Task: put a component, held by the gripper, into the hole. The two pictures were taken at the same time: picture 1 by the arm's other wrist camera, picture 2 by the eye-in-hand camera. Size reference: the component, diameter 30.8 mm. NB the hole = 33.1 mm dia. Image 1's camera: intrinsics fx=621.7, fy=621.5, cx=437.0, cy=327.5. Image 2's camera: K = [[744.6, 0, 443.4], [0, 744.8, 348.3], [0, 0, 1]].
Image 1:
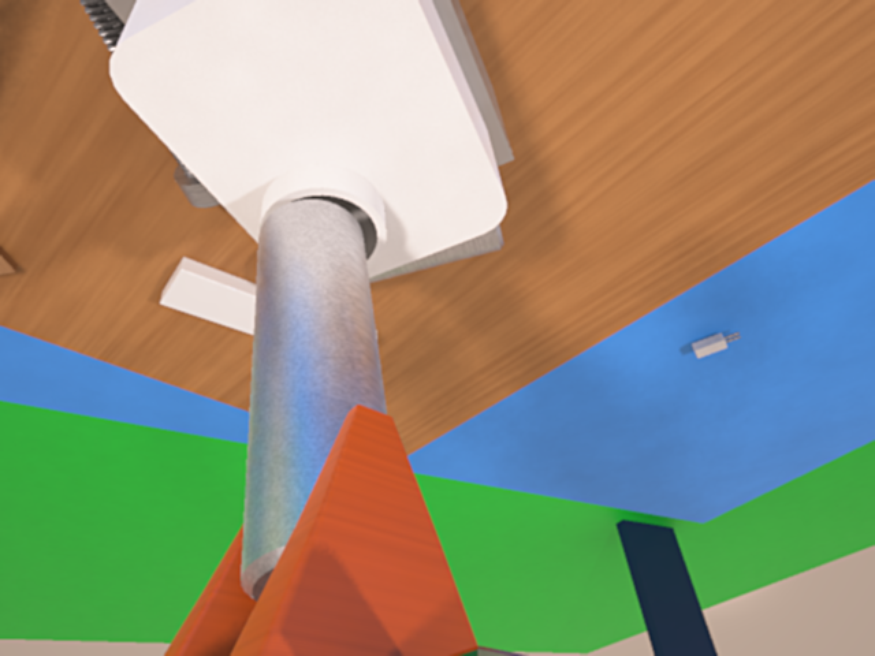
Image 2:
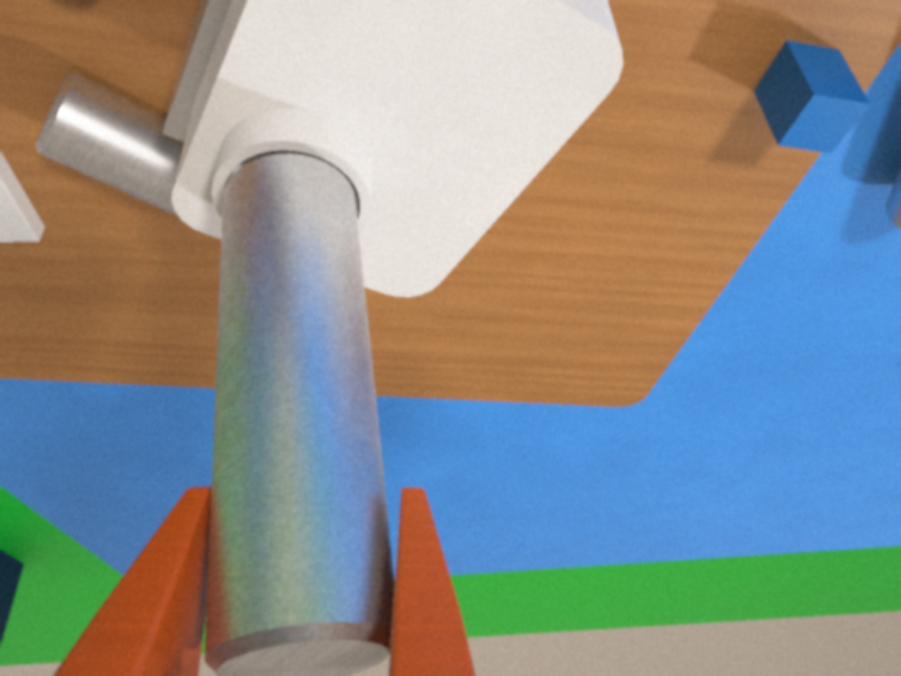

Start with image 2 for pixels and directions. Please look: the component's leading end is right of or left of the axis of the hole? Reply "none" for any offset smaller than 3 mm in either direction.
none
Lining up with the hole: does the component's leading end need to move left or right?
right
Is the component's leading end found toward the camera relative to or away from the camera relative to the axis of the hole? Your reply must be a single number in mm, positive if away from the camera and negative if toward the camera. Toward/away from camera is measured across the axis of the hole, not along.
-4
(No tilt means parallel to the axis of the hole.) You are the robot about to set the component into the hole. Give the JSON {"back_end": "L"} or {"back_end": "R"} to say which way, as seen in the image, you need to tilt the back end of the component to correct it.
{"back_end": "L"}
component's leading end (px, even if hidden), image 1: (311, 238)
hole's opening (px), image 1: (324, 237)
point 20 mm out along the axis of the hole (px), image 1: (323, 284)
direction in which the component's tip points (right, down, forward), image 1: [-0.16, -0.71, 0.68]
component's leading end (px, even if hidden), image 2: (290, 199)
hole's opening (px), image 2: (293, 203)
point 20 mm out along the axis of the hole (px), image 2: (286, 264)
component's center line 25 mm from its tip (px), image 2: (292, 278)
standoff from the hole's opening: 3 mm
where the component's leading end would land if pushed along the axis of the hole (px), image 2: (291, 190)
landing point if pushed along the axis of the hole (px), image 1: (312, 232)
